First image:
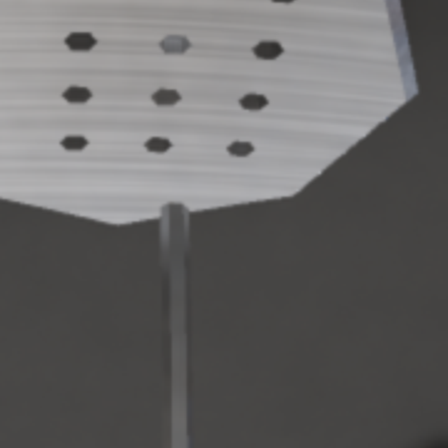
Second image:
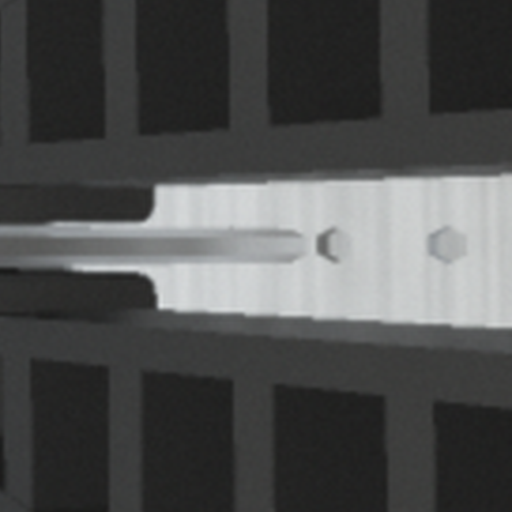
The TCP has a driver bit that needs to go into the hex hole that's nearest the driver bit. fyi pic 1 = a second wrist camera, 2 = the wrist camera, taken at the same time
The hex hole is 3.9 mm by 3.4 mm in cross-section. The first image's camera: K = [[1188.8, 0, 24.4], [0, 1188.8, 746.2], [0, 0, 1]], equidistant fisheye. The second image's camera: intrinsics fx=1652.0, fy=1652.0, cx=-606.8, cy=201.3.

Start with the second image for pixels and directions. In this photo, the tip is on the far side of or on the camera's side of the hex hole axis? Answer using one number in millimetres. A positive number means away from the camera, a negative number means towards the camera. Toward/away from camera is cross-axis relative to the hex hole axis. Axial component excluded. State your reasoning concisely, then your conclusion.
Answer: The second image: tip at (292, 245), hex hole at (334, 244)
The first image: tip at (174, 206), hex hole at (166, 97)
Let g be the gap along the axis, d the offset away from the second image's camera, and s the offset downward in the second image
s ≈ 0.0 mm
In the second image it looks 3.5 mm out along the axis: 0.28 g + 0.96 d = 3.5
In the first image it looks 12.7 mm out along the axis: 0.78 g + 0.62 d + 0.07 s = 12.7
Solving: g = 17.4 mm, d = -1.4 mm
So: -1.4
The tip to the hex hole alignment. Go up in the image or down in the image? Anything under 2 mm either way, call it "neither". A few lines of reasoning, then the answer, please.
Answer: Tip at (292, 245), hex hole at (334, 244)
Gap along the axis ≈ 17.3 mm
Pushed straight in, it lands at (349, 244)
Its miss has a component of 0.4 px up in the image
Scale that way ≈ 9.64 px/mm
Offset = 0.4 / 9.64 = 0.0 mm
So: neither
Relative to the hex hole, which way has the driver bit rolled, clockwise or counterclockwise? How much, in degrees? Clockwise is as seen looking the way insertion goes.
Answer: 0°
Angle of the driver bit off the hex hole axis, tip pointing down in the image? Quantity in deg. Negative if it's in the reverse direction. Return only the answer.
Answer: 1
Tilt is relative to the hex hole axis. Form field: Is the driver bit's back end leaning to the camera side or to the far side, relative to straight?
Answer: The back end leans 10° to the far side.
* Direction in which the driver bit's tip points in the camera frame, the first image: [0.01, -1.00, -0.05]
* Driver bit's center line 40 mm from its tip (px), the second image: (41, 246)
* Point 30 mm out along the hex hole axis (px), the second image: (230, 248)
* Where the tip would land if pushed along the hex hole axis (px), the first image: (166, 90)
